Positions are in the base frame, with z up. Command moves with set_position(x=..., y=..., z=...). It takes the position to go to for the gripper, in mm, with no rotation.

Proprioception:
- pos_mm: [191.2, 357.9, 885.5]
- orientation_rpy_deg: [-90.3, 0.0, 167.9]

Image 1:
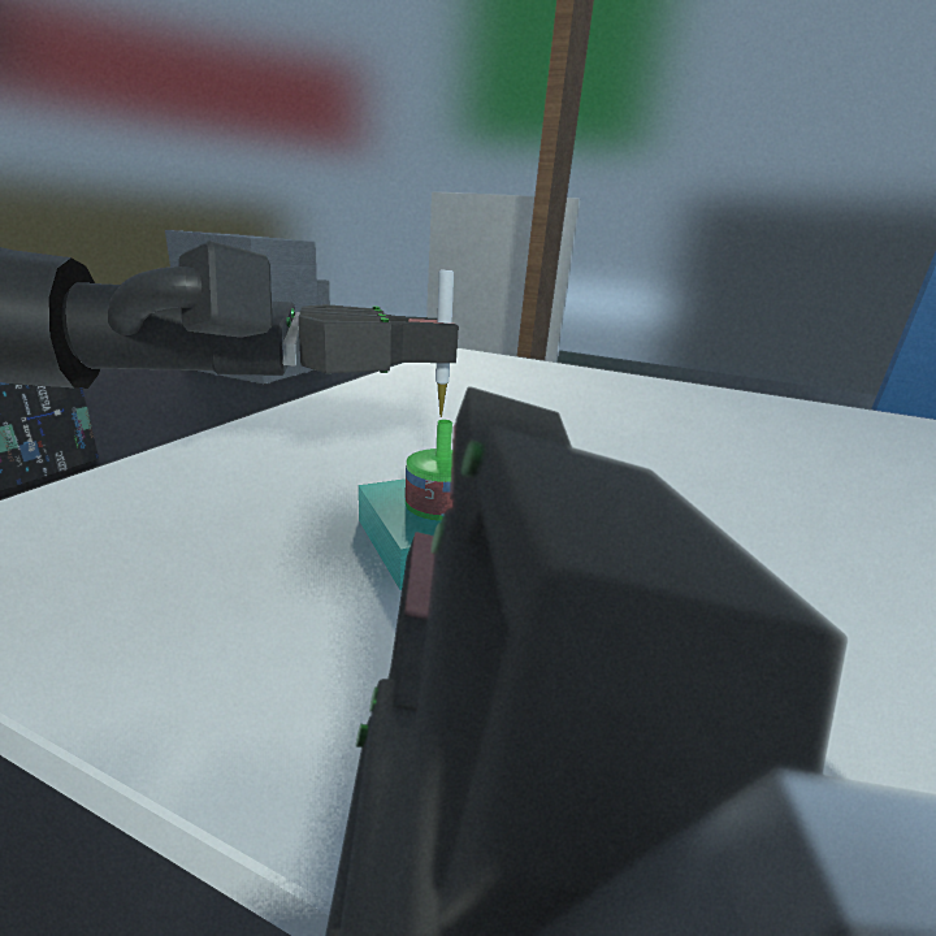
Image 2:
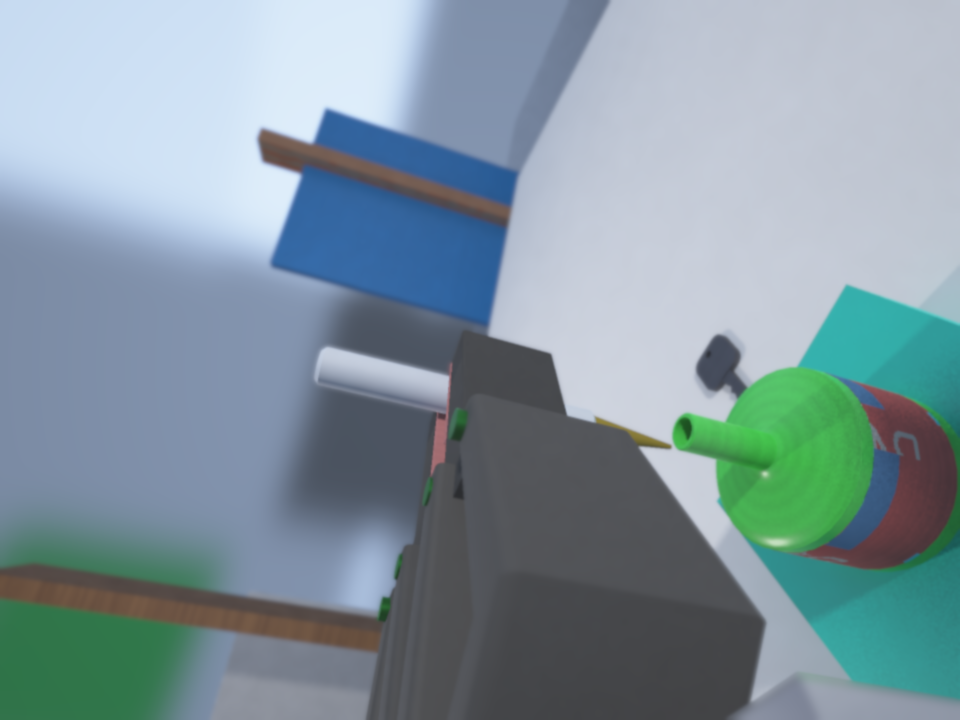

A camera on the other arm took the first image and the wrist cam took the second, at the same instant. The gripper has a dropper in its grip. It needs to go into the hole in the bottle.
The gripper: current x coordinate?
191.2 mm
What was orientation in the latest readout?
[-90.3, 0.0, 167.9]
